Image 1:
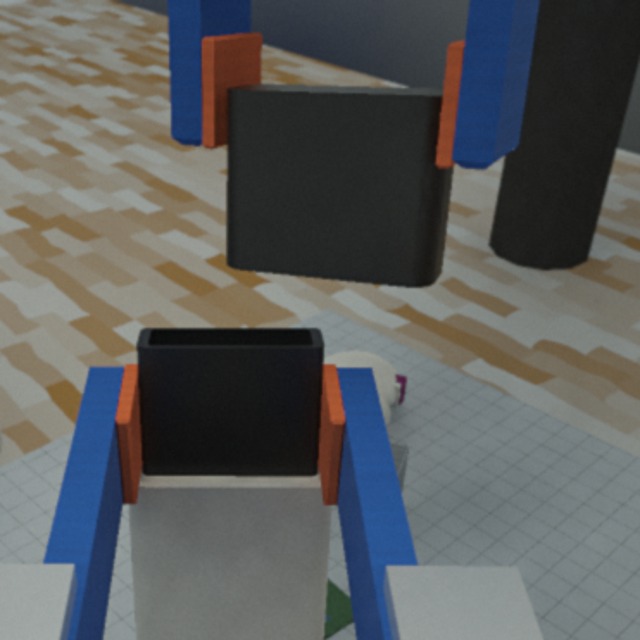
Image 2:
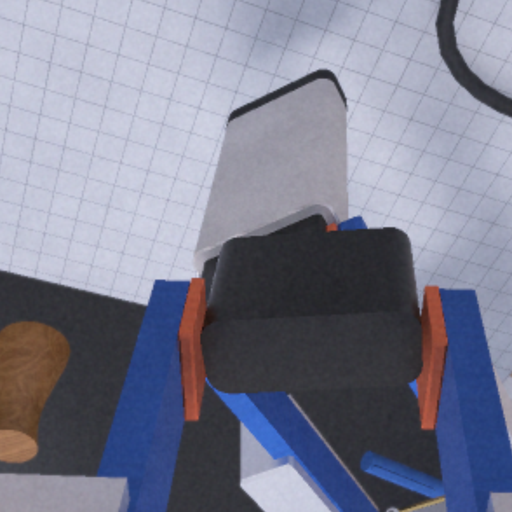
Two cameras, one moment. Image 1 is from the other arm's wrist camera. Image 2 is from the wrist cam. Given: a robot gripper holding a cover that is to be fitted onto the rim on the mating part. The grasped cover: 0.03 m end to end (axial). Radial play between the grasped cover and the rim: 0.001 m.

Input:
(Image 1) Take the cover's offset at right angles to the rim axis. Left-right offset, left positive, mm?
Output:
-17.4 mm

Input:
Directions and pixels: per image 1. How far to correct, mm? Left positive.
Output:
17.4 mm

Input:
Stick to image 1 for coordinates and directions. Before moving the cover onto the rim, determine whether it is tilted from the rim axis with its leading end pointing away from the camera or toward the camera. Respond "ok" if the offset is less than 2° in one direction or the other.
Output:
ok

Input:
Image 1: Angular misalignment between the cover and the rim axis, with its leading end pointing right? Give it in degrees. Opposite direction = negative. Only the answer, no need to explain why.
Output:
0

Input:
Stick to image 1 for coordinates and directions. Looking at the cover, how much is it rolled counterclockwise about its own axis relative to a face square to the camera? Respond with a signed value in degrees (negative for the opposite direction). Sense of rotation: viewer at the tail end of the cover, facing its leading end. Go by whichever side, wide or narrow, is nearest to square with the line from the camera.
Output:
-14

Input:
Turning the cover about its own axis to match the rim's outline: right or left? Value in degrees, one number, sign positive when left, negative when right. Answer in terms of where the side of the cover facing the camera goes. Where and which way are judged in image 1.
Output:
-21

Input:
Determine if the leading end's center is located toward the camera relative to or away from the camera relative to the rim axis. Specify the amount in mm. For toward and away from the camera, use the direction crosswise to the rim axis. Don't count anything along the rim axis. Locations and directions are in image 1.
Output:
11.3 mm away

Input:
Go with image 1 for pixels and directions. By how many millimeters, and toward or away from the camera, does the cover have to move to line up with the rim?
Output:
11.3 mm toward the camera.

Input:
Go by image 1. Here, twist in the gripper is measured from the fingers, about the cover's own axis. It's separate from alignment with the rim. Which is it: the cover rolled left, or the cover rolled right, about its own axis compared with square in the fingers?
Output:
Right

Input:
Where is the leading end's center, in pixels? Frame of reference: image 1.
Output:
[332, 268]

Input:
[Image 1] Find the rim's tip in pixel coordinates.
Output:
[230, 337]

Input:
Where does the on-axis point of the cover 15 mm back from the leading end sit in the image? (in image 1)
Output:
[337, 182]

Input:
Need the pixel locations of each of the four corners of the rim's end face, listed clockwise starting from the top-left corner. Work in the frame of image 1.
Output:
[140, 327], [320, 327], [325, 347], [135, 347]

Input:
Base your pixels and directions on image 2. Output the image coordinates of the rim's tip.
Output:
[262, 312]

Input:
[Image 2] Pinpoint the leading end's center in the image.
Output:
[315, 266]

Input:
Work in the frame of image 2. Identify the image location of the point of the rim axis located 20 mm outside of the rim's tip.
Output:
[255, 368]

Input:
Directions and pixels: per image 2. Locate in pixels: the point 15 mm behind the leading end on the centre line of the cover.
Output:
[313, 307]

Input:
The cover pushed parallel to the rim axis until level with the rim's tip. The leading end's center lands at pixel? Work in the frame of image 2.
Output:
[316, 243]

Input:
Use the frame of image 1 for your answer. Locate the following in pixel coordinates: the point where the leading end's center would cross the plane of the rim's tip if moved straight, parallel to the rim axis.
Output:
[329, 317]
